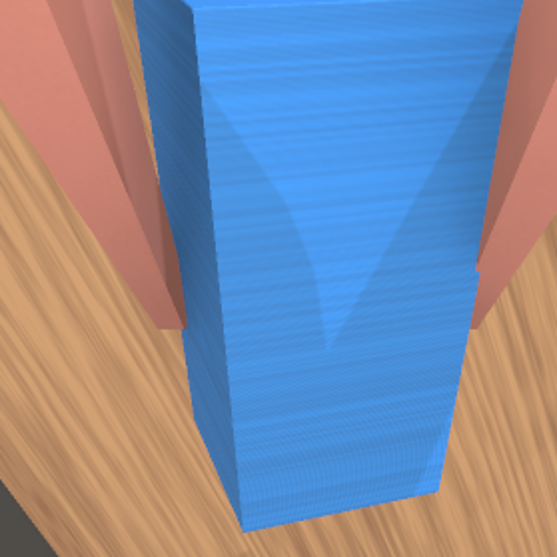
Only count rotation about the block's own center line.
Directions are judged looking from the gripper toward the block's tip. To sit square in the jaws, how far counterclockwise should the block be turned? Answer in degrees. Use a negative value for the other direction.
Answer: -19
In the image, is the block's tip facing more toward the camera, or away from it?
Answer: Away
